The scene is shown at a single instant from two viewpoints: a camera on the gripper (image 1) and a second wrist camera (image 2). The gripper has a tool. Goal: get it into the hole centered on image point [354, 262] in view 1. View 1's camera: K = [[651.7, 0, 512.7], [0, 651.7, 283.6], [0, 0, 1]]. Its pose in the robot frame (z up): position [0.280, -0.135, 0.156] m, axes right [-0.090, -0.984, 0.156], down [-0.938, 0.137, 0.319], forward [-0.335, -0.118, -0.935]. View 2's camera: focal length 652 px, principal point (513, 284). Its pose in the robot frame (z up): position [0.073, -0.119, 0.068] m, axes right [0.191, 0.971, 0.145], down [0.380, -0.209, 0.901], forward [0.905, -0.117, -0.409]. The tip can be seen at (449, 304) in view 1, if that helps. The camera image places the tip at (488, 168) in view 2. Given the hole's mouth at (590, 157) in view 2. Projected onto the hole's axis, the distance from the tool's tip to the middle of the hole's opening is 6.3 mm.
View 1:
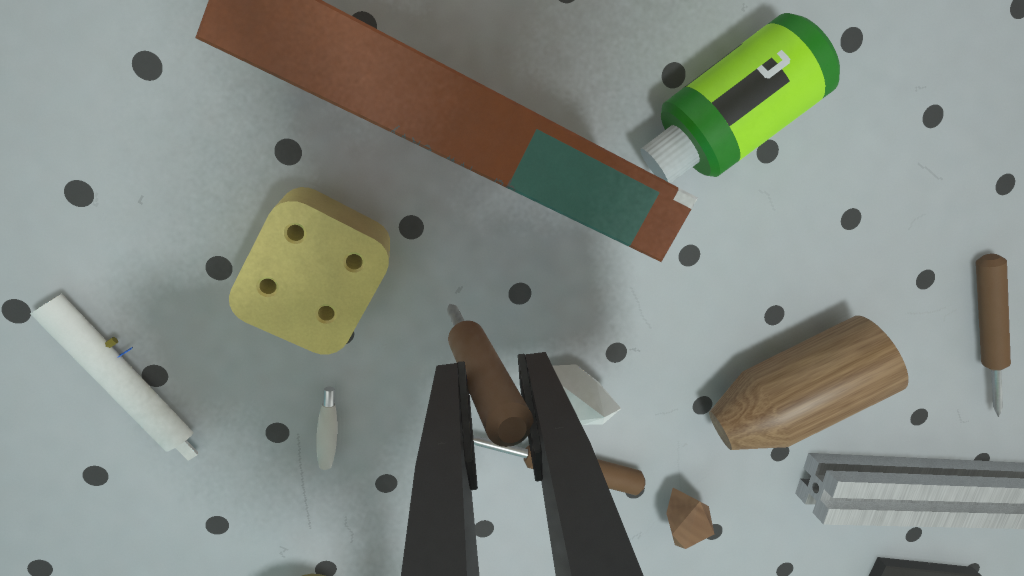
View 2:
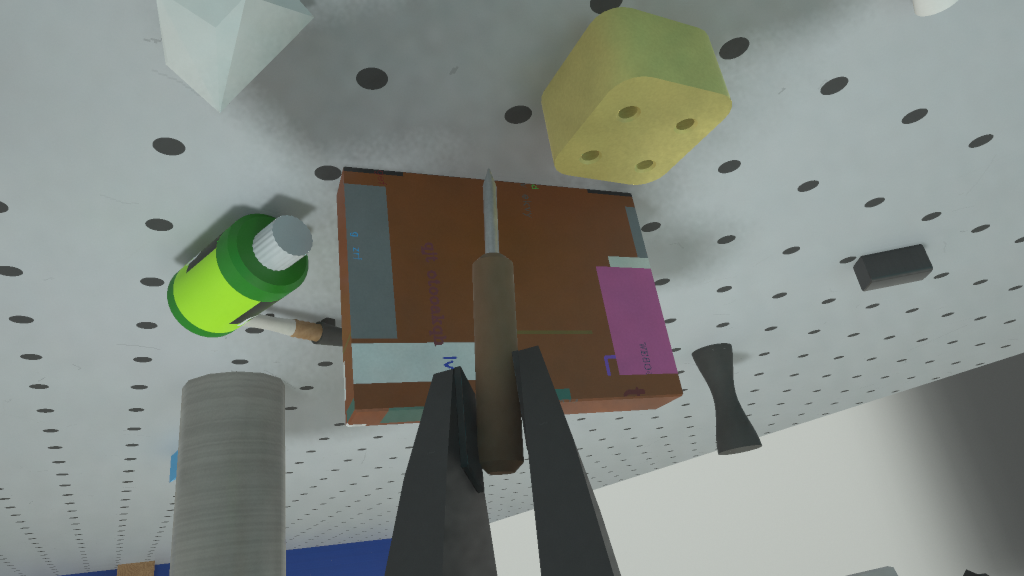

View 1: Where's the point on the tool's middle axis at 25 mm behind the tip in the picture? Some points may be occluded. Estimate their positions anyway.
(465, 335)
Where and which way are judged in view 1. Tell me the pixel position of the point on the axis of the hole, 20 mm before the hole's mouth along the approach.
(348, 283)
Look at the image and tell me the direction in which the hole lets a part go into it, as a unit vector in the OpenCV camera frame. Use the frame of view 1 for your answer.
[-0.16, -0.32, 0.93]
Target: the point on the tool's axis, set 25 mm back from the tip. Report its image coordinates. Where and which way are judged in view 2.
(492, 257)
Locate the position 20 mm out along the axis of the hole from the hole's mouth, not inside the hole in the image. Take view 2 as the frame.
(605, 220)
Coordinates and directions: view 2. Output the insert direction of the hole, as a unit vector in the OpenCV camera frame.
[-0.14, -0.90, 0.41]
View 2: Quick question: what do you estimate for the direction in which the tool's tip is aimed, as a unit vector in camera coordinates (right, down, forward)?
[-0.05, -0.92, 0.39]
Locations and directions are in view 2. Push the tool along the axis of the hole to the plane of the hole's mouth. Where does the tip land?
(485, 148)
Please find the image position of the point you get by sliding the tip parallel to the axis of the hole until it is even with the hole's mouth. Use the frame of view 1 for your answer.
(448, 297)
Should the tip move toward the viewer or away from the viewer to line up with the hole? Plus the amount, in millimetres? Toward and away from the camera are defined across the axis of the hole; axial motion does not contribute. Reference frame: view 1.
10.8 mm toward
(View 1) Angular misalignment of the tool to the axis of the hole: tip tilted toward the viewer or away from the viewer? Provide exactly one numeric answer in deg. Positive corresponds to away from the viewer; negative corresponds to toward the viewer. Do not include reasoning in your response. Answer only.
1.3
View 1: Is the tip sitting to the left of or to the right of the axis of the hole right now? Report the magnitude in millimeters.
28.3 mm right
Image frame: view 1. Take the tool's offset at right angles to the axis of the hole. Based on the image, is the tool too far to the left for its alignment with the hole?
No
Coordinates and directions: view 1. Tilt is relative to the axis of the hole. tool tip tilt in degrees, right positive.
-5.5
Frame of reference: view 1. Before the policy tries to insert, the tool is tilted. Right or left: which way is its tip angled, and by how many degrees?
Left, 5.5 degrees
